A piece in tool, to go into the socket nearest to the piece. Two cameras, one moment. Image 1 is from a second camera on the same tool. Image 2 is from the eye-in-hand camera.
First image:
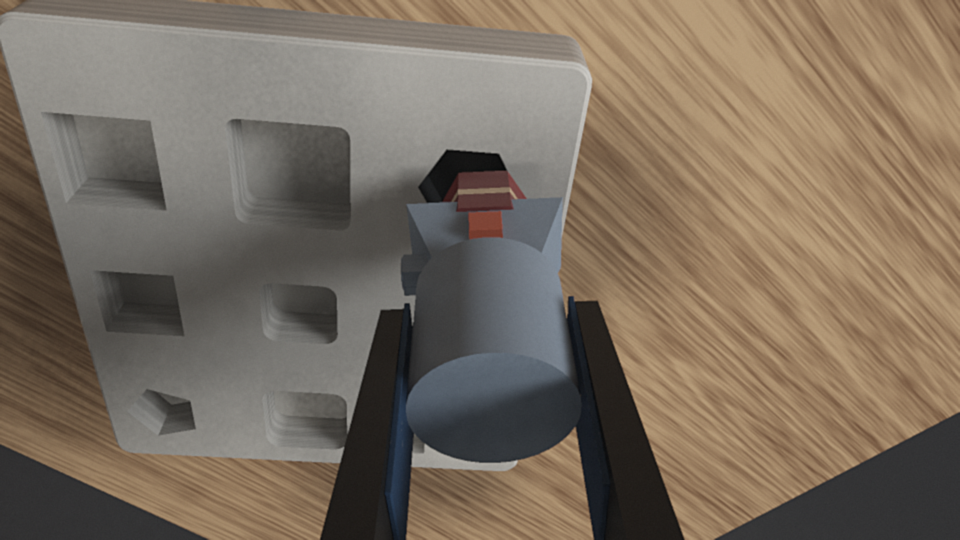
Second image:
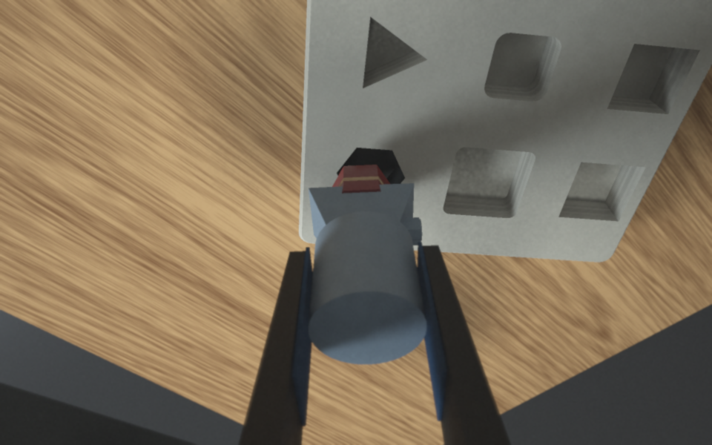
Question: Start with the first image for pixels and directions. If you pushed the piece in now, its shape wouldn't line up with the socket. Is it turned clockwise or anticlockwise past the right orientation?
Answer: It's turned anticlockwise past it.

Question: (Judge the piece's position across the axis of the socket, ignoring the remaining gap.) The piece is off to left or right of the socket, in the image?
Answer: Right

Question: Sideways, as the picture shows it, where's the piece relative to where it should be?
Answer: Too far right

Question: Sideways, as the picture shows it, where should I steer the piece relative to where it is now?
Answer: Further left
